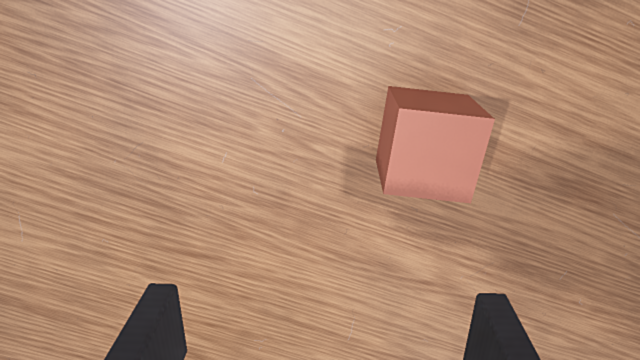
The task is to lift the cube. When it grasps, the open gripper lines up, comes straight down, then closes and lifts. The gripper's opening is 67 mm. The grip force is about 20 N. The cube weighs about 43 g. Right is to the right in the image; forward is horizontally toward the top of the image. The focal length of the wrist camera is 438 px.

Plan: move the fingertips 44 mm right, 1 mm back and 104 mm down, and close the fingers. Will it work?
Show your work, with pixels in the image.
Open fingertips: (351, 157) and (501, 161)
Their height above the table: 13 mm
Way in: clear.
The fingers overlap it by 23 mm from their tips.
Width at the pads: 36 mm
Once gripped, the pads press on it head-on.
Weight: about 43 g
Center of mass: (427, 142), 12 mm horizontally from the middle of where it's gripped
The pads can hold that.
Answer: Yes.
